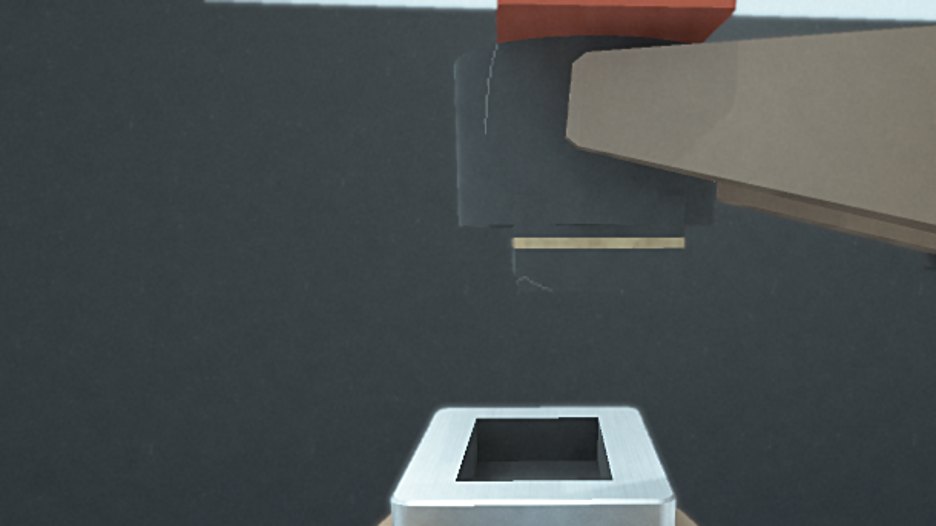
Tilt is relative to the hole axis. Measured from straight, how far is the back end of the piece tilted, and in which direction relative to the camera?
2°, away from the camera
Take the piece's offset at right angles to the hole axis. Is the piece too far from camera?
No
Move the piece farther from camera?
Yes
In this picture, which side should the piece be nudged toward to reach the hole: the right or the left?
It should be nudged toward the left.
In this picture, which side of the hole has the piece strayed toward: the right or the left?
It has strayed toward the right.
